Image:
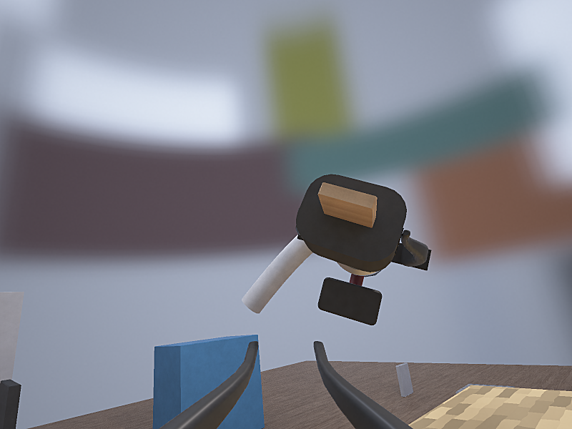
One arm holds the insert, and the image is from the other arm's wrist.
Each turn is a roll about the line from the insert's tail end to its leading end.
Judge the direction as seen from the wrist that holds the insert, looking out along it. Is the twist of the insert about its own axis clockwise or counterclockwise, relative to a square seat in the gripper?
counterclockwise

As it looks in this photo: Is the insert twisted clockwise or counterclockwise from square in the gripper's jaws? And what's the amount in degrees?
5 degrees clockwise

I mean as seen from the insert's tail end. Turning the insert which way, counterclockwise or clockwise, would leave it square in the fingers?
clockwise

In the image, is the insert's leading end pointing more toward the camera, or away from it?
toward
